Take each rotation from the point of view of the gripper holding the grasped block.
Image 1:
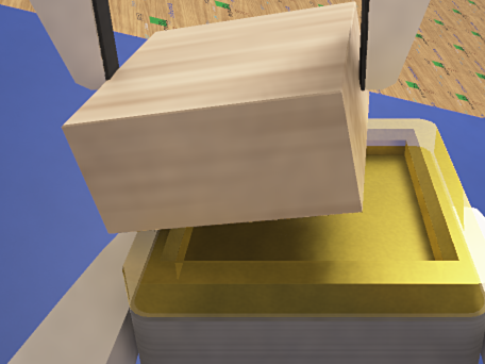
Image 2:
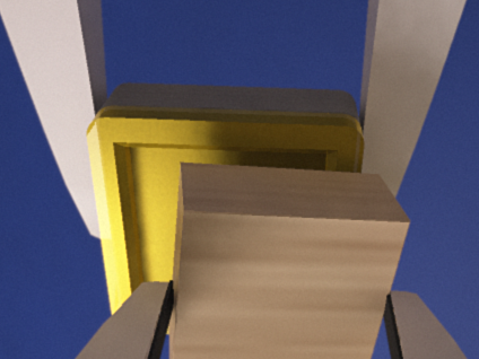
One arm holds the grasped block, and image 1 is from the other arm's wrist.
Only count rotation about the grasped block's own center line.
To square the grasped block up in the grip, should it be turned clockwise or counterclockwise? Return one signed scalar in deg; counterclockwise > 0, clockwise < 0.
6.5
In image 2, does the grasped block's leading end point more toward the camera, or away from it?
Away
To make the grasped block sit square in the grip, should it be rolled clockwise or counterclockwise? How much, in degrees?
Counterclockwise, 6.5 degrees
